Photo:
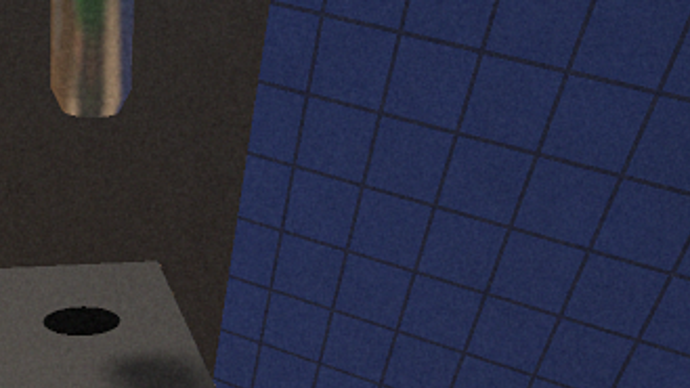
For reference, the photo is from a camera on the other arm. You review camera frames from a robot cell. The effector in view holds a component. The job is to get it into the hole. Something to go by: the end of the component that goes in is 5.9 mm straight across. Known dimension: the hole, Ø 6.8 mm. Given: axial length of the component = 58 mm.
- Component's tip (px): [91, 109]
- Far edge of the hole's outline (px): [81, 306]
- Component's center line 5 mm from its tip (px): [91, 37]
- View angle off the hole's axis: 68°
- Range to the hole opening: 9.1 cm
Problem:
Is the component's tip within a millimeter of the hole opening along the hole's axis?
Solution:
No
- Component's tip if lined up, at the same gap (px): [76, 102]
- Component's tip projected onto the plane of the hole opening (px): [94, 331]
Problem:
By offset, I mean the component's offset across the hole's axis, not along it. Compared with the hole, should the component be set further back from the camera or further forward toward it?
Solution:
Further back
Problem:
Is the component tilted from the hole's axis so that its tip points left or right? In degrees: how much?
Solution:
2° left
